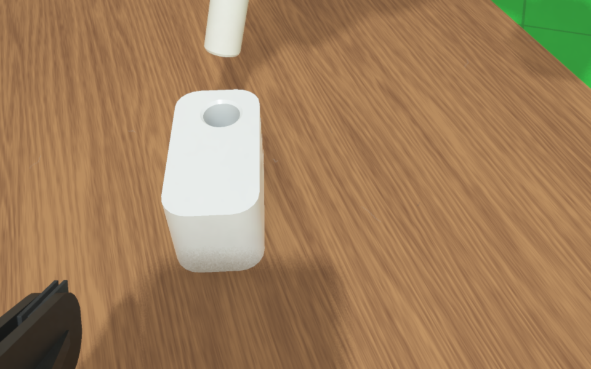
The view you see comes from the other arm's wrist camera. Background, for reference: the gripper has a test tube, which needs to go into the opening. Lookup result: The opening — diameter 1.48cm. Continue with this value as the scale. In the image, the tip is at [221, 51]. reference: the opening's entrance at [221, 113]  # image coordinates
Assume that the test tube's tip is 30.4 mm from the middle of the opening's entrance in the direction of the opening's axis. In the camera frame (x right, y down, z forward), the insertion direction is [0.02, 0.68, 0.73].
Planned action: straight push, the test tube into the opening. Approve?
No. Swing the test tube's top 15° left and 15° to the near side, pivoting on its tip. Shift the test tube 3.3 mm left and 2.8 mm to the far side. Then slide it straight in.
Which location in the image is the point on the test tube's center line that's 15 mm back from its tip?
[228, 9]
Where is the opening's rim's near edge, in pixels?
[222, 125]
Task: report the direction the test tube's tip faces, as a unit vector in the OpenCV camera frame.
[-0.20, 0.85, 0.48]
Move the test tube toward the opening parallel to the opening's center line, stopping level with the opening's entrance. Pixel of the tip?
[230, 116]
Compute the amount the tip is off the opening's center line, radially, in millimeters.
4.3 mm
